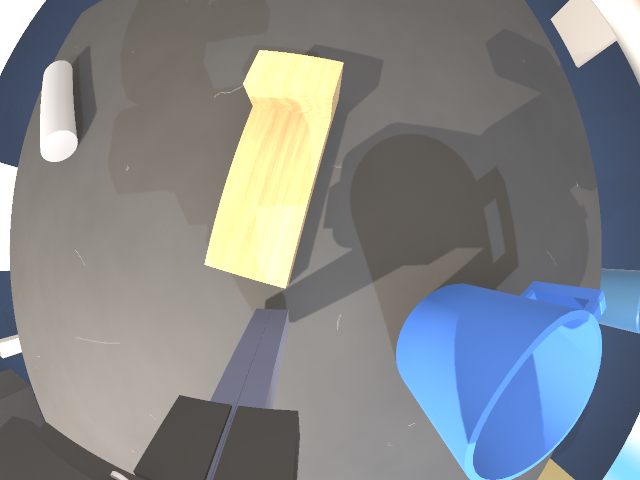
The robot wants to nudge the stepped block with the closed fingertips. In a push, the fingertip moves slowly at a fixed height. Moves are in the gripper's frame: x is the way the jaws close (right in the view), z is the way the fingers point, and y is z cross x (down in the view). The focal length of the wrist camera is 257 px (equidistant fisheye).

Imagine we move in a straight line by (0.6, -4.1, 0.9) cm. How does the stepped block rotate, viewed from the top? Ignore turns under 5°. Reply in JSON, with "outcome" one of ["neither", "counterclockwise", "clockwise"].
{"outcome": "neither"}
